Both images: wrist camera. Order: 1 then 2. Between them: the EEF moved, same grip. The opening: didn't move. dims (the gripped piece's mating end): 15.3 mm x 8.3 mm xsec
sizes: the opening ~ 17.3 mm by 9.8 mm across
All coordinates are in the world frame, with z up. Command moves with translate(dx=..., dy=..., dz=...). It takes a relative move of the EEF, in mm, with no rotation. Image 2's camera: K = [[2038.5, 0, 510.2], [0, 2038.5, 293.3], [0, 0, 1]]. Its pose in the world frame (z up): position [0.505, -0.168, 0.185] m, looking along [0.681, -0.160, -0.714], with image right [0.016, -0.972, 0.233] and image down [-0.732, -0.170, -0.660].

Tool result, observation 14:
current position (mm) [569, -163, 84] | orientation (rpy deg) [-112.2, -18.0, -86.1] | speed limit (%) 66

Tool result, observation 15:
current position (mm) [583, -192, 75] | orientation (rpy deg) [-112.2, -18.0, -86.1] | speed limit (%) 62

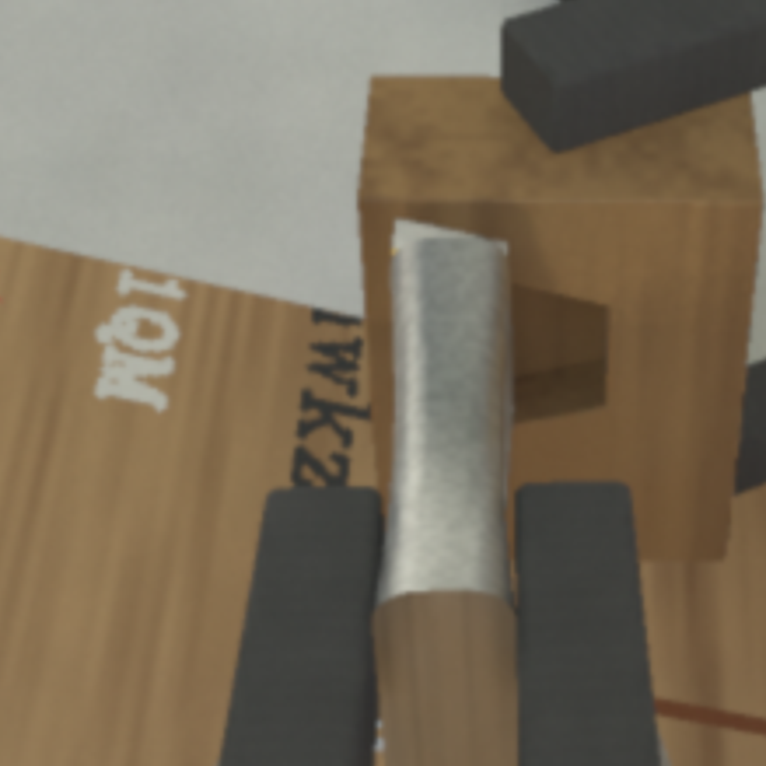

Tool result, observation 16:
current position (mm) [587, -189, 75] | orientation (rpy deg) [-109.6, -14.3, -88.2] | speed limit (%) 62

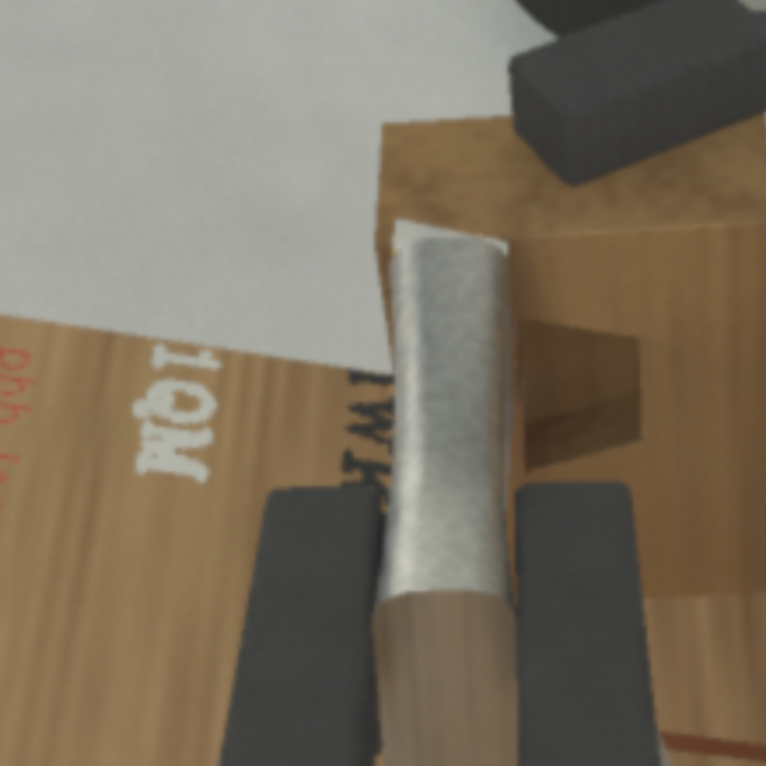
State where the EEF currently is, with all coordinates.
[587, -189, 75]

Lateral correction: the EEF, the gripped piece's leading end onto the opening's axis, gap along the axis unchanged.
translate(dx=-1, dy=-12, dz=-9)

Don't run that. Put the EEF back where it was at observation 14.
translate(dx=-18, dy=26, dz=9)
